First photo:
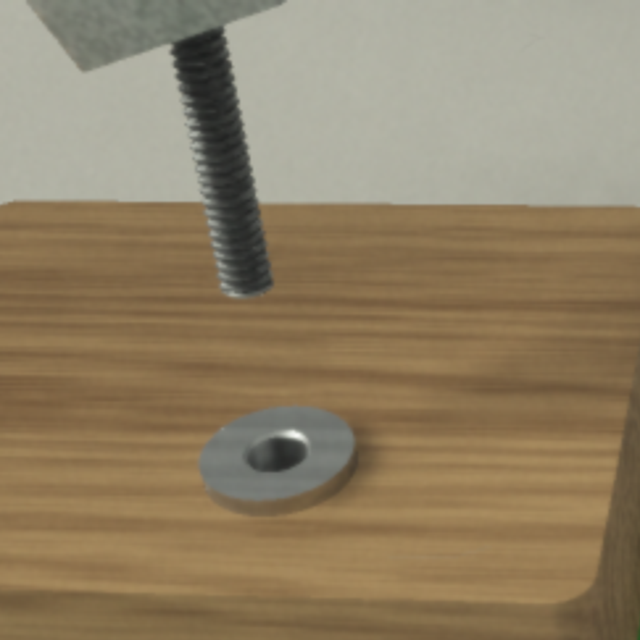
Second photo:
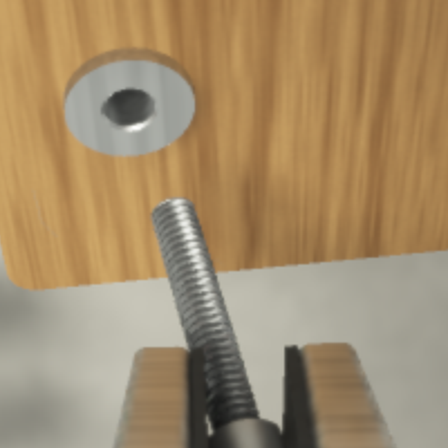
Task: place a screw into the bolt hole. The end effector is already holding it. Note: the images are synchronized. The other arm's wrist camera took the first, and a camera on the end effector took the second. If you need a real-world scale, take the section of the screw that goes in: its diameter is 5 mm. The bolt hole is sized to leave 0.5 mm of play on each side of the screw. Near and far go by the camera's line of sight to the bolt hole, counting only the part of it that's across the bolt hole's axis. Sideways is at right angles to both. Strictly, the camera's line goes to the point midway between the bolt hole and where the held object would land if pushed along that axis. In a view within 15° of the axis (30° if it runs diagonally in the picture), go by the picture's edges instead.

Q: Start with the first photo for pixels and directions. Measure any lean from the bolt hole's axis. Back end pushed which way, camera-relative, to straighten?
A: Toward the camera.
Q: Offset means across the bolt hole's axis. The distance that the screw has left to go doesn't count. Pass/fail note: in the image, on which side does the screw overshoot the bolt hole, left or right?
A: Right
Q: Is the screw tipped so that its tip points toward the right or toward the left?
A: Its tip points toward the left.
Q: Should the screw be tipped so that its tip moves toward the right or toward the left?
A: Its tip should move toward the right.
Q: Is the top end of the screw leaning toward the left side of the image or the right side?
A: Right side
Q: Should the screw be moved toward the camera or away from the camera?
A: toward the camera
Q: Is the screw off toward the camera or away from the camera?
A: away from the camera
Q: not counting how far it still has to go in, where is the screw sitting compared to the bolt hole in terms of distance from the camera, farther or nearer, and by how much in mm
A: farther, 3.4 mm
